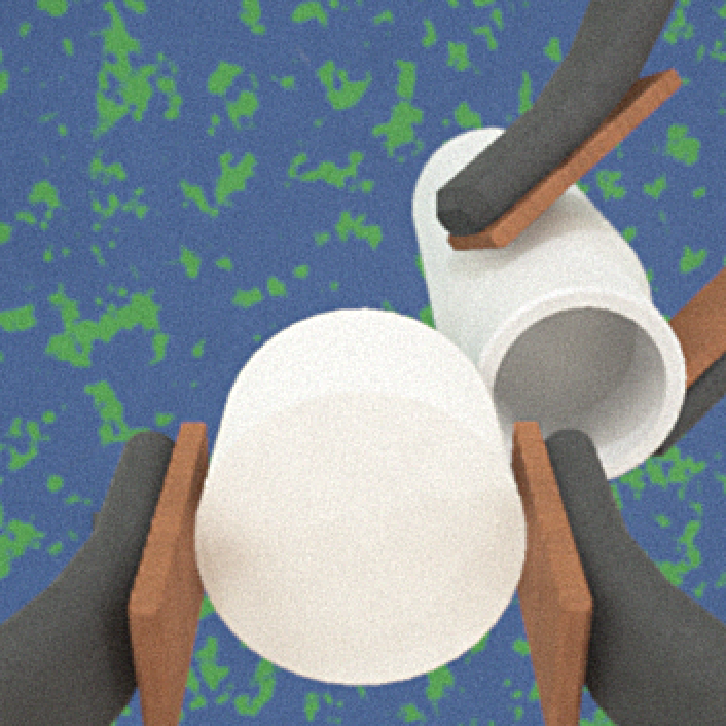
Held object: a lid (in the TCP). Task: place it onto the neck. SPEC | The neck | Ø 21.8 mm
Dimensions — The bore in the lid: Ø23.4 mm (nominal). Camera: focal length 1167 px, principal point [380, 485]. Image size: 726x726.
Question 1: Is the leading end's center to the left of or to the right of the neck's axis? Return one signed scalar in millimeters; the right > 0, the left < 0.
-23

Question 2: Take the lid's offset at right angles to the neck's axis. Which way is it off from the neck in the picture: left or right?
Left
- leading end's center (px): [359, 441]
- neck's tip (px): [579, 391]
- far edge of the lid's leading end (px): [392, 557]
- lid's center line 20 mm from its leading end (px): [360, 529]
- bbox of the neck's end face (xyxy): [478, 291, 681, 483]
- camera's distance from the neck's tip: 12.1 cm
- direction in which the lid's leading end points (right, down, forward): [-0.02, -0.42, 0.91]

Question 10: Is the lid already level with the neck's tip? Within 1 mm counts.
yes
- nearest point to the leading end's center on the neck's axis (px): [580, 392]
